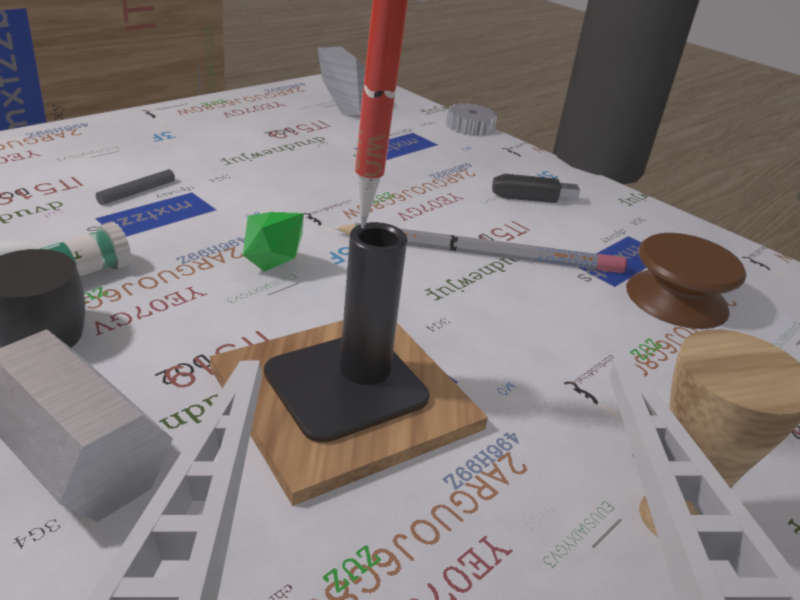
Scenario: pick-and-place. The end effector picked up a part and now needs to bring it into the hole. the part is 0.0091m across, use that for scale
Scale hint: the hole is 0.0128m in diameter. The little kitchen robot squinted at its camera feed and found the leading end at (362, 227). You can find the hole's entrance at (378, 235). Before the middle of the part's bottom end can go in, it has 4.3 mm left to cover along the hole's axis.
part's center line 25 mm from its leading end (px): (371, 155)
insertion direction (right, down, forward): [-0.11, 0.82, 0.56]
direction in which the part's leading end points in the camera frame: [-0.13, 0.79, 0.59]
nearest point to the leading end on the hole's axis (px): (380, 223)
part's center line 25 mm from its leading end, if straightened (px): (369, 153)
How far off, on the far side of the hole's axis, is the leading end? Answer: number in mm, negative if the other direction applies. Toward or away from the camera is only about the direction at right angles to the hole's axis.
-3.5
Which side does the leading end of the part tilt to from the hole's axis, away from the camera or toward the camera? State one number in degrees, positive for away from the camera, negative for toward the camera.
2
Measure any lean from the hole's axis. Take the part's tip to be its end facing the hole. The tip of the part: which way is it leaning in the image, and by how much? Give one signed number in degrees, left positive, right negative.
2°
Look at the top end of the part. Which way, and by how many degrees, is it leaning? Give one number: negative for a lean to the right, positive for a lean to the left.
-2°
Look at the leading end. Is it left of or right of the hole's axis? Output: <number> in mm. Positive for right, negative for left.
-5.3
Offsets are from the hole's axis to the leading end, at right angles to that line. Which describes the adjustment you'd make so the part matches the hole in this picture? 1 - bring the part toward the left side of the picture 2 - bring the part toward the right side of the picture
2
